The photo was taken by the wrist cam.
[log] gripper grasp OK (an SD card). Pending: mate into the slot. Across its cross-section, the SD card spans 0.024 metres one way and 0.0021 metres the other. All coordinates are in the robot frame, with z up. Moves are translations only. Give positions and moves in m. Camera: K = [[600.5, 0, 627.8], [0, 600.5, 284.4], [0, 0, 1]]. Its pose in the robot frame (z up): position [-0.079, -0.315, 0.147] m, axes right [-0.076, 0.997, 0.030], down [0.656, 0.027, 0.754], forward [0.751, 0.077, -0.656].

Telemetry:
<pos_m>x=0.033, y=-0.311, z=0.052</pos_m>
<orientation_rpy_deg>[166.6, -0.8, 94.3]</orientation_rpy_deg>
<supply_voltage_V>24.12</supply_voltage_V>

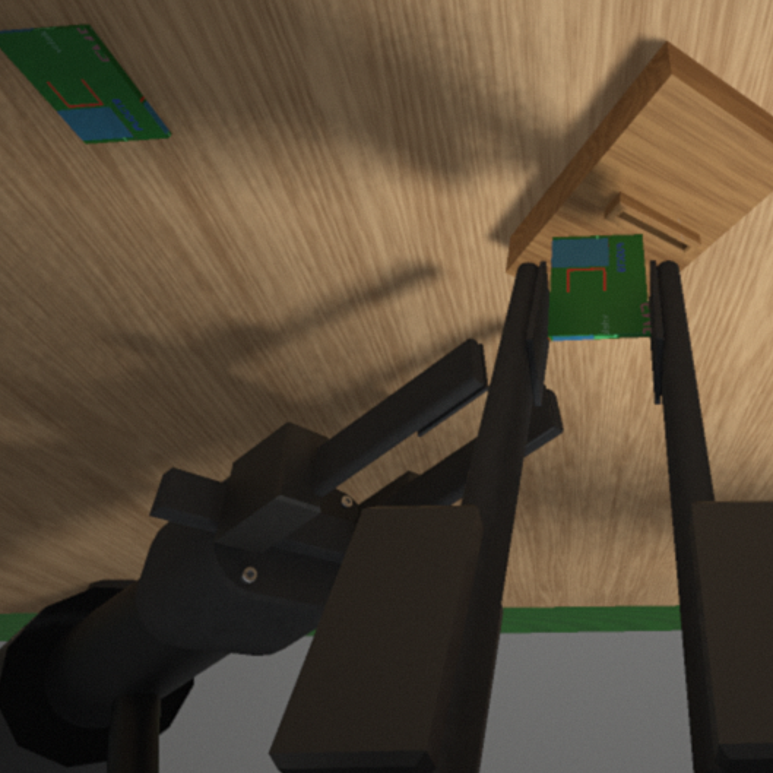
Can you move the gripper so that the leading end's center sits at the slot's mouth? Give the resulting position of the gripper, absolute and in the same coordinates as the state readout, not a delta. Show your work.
Now at x=0.033, y=-0.311, z=0.052
Move by x=0.008, y=0.017, z=-0.011
x: 0.033 + 0.008 = 0.041
y: -0.311 + 0.017 = -0.294
z: 0.052 - 0.011 = 0.041
Answer: x=0.041, y=-0.294, z=0.041

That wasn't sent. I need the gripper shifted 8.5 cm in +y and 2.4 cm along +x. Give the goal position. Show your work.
Now at x=0.033, y=-0.311, z=0.052
Move by x=0.024, y=0.085, z=0.000
x: 0.033 + 0.024 = 0.057
y: -0.311 + 0.085 = -0.226
z: 0.052 + 0.000 = 0.052
Answer: x=0.057, y=-0.226, z=0.052
